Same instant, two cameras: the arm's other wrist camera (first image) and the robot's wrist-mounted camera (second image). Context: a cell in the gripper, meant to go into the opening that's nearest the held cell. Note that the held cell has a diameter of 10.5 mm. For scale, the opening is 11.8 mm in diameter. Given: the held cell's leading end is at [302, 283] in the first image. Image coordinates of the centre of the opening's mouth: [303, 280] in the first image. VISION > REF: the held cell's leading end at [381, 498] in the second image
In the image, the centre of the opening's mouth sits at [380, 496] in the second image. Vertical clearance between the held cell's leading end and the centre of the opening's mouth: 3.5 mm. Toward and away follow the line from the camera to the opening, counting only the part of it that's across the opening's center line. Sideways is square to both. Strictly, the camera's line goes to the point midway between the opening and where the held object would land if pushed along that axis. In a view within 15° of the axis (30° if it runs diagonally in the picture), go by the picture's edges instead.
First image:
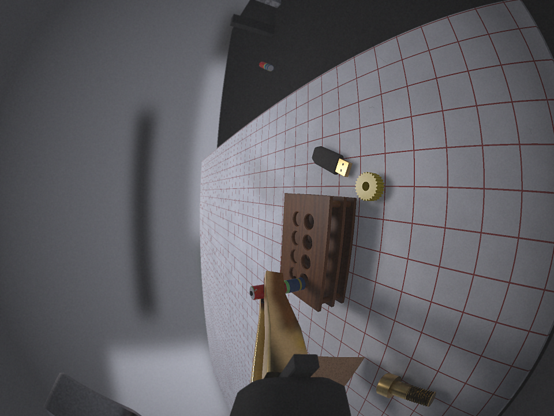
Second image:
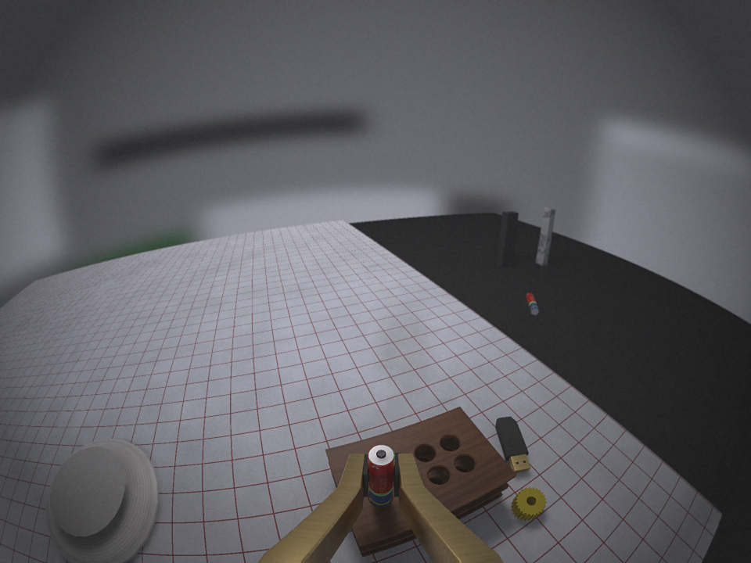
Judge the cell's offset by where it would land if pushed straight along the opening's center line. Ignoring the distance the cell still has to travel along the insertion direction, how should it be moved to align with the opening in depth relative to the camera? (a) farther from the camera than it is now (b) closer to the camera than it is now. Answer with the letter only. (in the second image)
a
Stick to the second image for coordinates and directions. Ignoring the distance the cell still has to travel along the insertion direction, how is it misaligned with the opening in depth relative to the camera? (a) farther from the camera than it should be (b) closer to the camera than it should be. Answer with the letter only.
b
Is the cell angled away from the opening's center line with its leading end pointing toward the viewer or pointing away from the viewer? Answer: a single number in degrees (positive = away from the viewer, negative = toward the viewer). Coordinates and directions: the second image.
0
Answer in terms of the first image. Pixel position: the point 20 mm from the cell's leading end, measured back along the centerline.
[280, 288]
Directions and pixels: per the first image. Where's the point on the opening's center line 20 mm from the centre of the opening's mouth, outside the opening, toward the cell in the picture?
[283, 285]
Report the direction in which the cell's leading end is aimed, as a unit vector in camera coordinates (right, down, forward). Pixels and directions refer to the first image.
[0.88, 0.00, 0.48]
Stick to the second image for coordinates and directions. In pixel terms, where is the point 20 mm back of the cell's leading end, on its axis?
[381, 481]
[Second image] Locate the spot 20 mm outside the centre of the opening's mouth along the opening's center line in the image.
[381, 480]
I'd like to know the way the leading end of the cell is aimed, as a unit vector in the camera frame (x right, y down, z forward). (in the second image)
[0.01, 0.91, 0.41]
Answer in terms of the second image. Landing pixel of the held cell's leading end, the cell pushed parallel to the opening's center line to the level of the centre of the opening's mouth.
[381, 501]
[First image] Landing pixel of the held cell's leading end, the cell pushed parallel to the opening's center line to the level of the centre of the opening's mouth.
[305, 282]
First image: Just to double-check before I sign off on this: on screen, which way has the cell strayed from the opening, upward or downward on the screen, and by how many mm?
Downward, 2.0 mm
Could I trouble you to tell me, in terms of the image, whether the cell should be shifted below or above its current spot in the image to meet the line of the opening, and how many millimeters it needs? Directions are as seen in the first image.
Above, 2.0 mm
